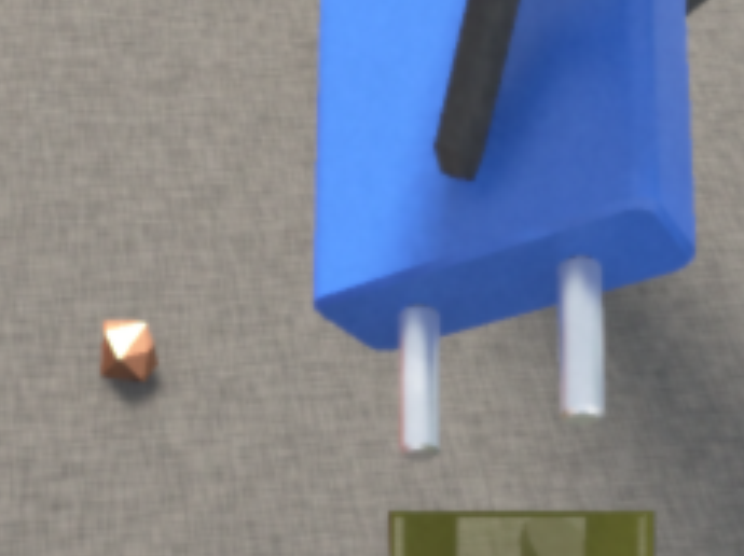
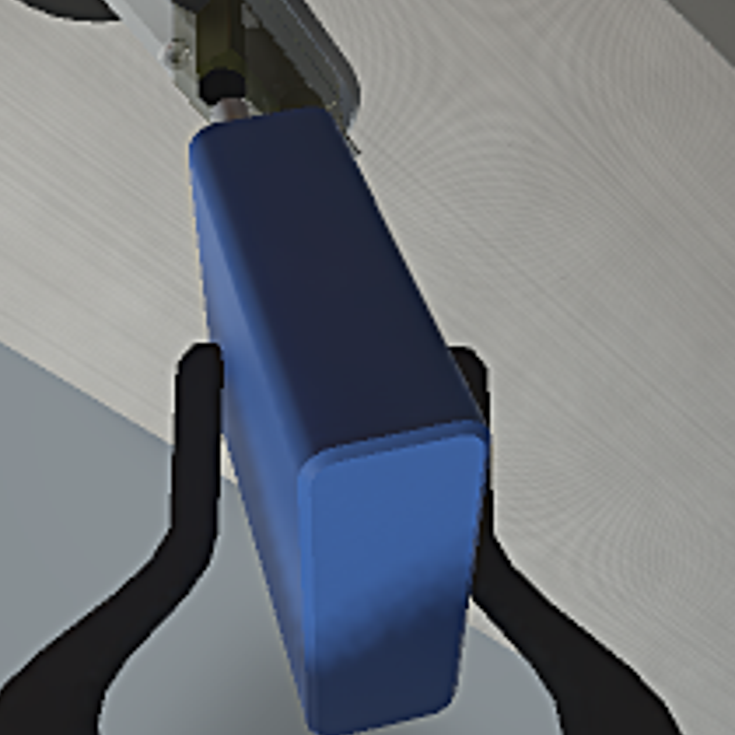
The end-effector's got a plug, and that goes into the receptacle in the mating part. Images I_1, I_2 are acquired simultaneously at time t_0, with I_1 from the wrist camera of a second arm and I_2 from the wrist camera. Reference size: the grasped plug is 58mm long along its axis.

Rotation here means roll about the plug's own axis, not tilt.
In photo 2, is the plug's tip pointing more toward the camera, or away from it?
away
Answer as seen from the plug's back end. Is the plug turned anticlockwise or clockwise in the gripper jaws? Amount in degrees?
anticlockwise, 3 deg
